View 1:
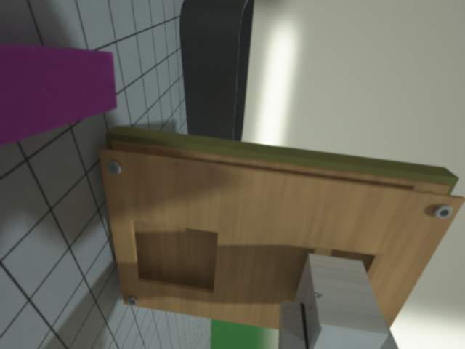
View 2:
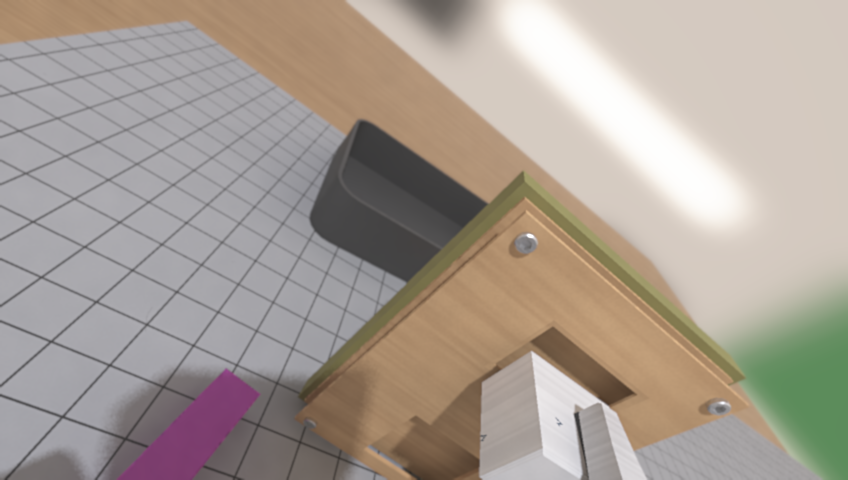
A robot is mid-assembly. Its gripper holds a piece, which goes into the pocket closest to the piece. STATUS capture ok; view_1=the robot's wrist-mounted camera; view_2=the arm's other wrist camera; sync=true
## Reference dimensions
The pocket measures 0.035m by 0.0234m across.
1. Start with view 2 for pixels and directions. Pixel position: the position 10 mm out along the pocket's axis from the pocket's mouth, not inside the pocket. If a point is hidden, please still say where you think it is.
(569, 411)
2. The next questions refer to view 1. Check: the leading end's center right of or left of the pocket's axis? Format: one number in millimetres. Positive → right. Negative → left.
-4
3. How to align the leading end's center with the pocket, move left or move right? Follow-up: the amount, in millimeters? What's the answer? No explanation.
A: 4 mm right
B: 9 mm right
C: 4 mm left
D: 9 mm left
A
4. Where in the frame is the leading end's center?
(324, 282)
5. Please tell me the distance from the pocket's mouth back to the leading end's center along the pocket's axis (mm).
3
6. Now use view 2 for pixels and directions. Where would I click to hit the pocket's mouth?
(564, 381)
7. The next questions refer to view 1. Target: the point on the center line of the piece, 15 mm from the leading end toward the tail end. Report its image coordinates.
(331, 318)
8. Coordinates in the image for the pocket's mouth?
(334, 283)
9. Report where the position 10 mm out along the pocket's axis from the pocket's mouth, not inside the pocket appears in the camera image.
(340, 304)
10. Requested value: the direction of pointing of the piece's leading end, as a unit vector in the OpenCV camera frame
[0.11, -0.49, 0.86]
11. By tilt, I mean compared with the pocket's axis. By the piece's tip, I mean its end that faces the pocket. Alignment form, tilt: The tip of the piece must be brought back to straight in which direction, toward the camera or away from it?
The tip must be brought back 3° away from the camera.
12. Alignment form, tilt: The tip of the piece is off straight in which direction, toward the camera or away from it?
The tip is off straight by 3° toward the camera.
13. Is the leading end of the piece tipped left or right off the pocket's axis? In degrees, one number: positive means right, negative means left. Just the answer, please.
1
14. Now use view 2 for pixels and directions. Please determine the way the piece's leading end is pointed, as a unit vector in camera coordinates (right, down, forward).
[0.16, -0.51, 0.84]
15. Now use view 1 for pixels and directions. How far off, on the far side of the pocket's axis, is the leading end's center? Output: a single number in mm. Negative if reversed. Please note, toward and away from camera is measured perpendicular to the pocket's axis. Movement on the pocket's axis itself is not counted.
-5
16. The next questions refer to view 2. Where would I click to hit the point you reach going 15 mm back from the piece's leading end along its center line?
(551, 441)
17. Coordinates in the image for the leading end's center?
(544, 392)
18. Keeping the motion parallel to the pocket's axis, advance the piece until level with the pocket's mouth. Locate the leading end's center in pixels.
(543, 384)
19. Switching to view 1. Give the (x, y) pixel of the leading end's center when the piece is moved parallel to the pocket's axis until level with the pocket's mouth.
(323, 276)
